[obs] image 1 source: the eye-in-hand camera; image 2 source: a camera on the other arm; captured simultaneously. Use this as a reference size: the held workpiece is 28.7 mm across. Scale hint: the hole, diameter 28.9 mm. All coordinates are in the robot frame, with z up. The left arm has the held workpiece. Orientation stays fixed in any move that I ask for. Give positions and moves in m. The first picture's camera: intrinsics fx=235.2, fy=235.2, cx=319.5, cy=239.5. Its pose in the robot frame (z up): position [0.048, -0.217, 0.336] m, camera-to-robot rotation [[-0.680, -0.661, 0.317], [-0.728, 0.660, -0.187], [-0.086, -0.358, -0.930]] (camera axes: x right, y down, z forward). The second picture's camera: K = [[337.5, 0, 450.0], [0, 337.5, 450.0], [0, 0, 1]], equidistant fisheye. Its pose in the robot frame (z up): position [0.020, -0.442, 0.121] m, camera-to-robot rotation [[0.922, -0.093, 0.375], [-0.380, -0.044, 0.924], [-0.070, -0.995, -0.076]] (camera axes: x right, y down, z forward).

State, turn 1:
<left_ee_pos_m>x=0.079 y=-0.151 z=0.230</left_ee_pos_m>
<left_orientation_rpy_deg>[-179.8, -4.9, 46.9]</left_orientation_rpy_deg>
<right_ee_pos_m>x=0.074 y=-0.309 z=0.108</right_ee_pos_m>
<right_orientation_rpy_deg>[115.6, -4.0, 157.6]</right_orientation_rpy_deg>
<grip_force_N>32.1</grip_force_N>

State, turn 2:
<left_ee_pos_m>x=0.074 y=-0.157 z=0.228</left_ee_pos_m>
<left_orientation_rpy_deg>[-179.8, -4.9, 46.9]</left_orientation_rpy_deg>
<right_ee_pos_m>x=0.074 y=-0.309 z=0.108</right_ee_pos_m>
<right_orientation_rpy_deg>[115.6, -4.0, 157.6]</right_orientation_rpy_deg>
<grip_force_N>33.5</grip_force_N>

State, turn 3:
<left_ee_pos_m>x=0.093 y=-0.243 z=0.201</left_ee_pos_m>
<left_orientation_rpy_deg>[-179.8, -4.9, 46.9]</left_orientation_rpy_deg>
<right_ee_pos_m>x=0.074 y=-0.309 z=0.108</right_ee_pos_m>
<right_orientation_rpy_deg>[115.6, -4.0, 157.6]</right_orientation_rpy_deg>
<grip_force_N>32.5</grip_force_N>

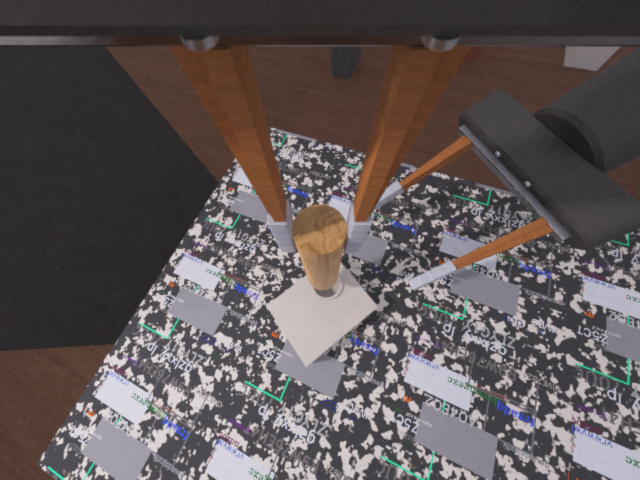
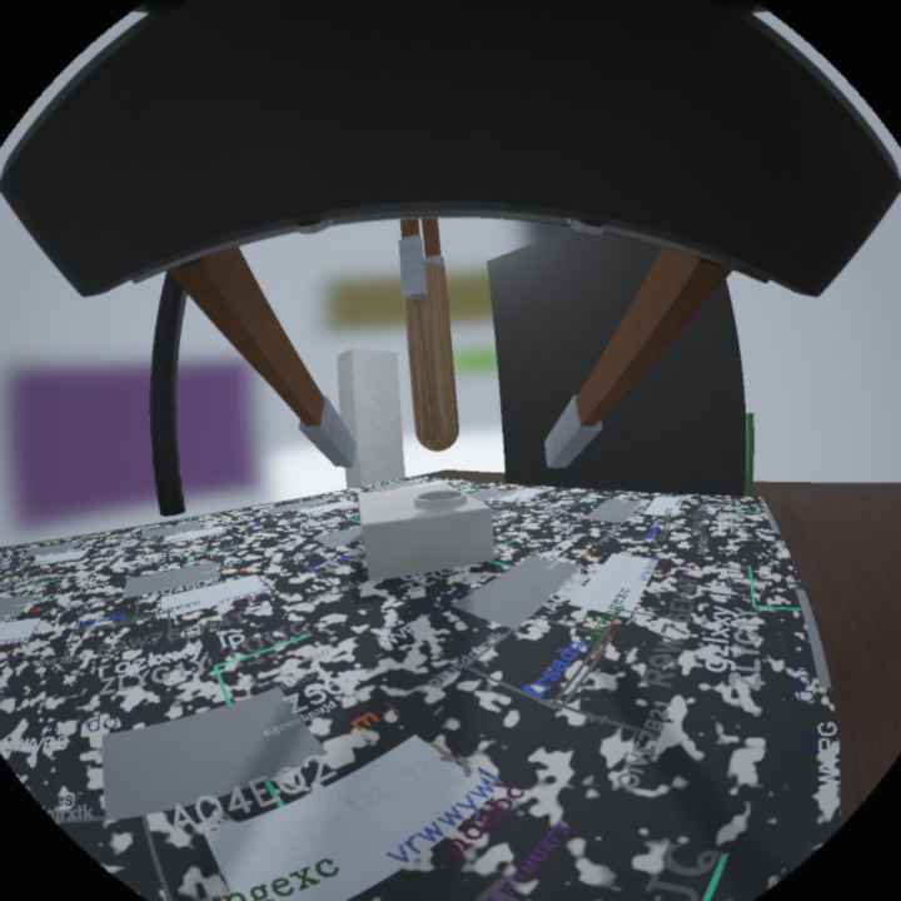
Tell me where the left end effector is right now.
x=0.093 y=-0.243 z=0.201

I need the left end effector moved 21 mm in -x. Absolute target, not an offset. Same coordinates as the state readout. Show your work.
Now at x=0.093 y=-0.243 z=0.201
Move by x=-0.021 y=0.000 z=0.000
x: 0.093 - 0.021 = 0.072
y: -0.243 + 0.000 = -0.243
z: 0.201 + 0.000 = 0.201
So: x=0.072 y=-0.243 z=0.201
